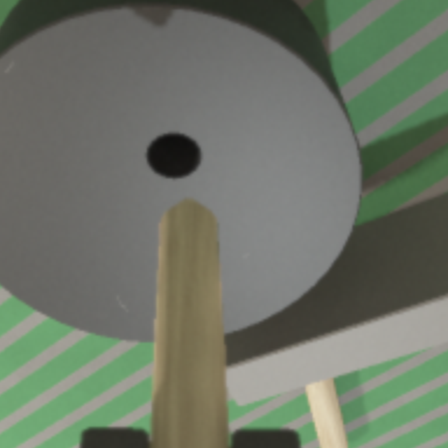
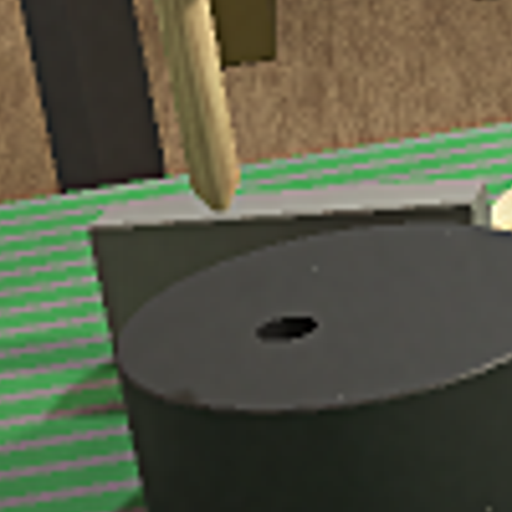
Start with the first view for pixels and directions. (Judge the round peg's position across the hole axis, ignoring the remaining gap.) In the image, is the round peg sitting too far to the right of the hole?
Yes

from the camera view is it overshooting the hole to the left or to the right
to the right

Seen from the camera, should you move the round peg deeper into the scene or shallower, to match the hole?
Deeper

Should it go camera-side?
No.
